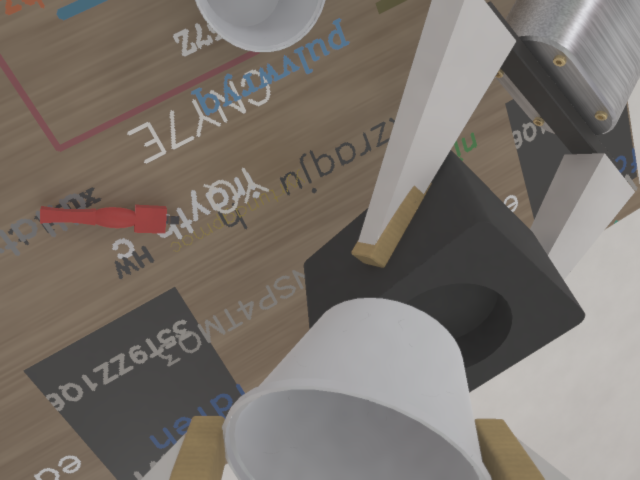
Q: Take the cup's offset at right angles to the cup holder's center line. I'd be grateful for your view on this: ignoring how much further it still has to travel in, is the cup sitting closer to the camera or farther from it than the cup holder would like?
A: closer
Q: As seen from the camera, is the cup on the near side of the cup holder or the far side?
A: near
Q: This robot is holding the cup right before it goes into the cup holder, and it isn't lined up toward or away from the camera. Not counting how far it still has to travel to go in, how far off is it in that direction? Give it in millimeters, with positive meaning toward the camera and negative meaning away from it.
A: +40 mm
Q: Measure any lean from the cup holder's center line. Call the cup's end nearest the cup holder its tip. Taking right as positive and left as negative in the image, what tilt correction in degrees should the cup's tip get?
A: -20.7°
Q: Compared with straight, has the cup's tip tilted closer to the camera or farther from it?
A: Farther from the camera.
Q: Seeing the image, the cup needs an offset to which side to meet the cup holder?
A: The right
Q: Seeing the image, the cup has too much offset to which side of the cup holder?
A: The left
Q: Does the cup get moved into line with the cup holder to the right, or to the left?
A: right
